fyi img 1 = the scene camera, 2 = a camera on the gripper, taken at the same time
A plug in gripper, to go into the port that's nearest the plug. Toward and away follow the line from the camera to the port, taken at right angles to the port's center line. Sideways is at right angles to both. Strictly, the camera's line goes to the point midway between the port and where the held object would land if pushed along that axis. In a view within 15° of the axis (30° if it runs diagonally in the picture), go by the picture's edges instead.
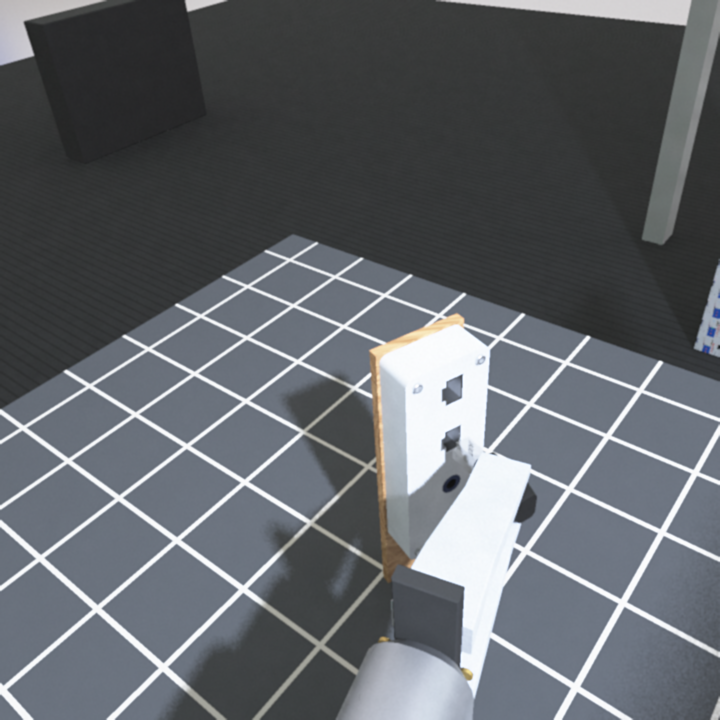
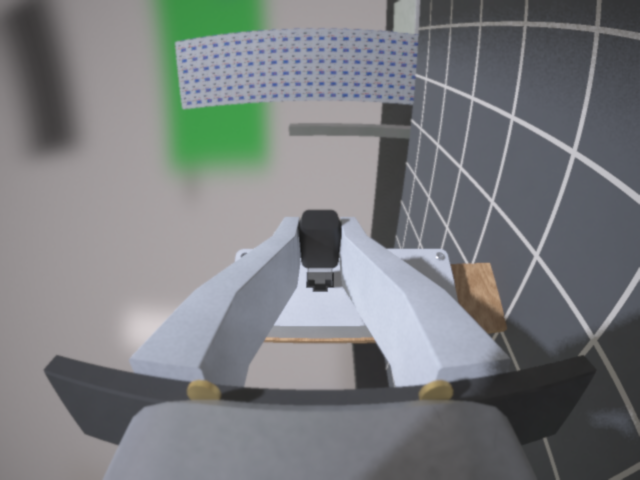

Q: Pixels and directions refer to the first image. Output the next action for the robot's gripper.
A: It's lined up and straight, so push it straight in.
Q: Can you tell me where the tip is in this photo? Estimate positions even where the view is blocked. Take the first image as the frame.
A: (461, 448)
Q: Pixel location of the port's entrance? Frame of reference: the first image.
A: (452, 439)
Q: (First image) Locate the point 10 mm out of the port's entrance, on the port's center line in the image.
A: (466, 452)
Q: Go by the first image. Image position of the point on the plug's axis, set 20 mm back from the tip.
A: (490, 475)
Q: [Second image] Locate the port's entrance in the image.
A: (320, 279)
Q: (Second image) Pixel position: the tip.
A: (320, 273)
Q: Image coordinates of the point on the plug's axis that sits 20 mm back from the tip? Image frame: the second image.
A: (320, 251)
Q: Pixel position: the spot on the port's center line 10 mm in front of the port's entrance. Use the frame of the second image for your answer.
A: (320, 270)
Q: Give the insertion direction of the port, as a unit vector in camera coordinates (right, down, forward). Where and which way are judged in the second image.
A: [0.00, 0.57, 0.82]
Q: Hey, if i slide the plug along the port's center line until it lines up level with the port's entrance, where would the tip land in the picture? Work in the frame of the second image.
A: (320, 280)
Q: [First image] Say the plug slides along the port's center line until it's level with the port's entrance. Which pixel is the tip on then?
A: (452, 439)
